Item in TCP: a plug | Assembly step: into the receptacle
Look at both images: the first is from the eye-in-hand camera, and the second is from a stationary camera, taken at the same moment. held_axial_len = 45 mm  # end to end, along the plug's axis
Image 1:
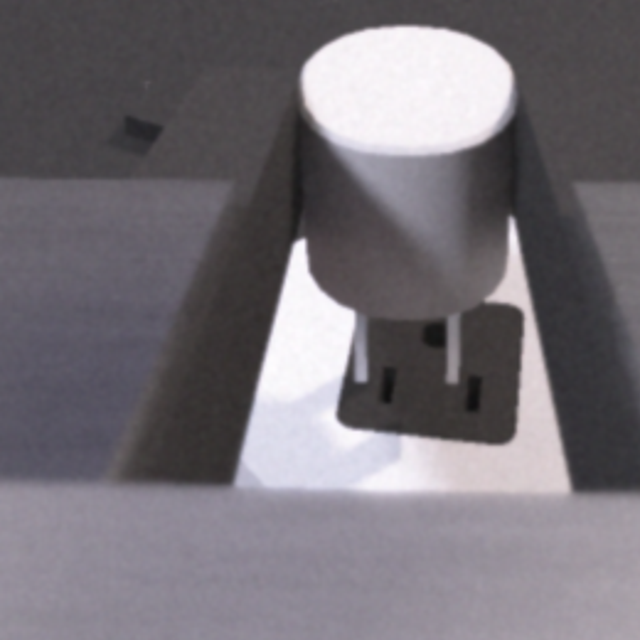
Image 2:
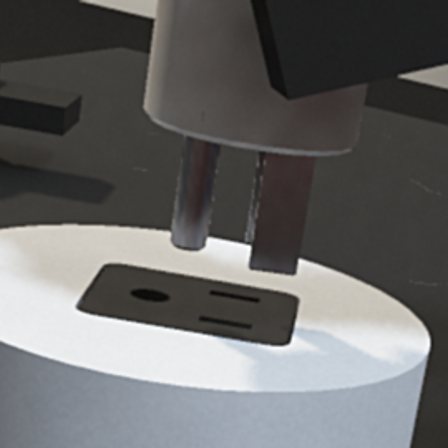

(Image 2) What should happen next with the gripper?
Turn the plug 7° clockwise, as seen from its top. Shift the plug 4 mm left and 4 mm away from the camera. Then slide it straight in.
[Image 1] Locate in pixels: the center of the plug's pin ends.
[407, 340]
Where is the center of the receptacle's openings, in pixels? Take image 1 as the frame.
[433, 363]
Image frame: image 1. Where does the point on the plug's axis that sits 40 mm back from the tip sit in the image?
[406, 116]
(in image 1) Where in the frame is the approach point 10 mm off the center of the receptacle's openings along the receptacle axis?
[434, 314]
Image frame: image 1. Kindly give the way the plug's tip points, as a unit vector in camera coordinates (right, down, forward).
[0.02, 0.85, 0.52]
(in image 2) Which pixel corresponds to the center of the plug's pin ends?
[231, 253]
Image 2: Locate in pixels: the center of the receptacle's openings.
[193, 302]
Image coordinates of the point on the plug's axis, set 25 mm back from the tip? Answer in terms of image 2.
[260, 66]
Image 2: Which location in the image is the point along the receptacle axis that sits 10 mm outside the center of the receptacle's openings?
[203, 232]
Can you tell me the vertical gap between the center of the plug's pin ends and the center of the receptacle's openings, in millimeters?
9 mm
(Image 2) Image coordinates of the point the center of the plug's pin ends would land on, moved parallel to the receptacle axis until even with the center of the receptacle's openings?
[222, 315]
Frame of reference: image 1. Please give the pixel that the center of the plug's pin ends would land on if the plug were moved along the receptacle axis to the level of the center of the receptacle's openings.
[407, 383]
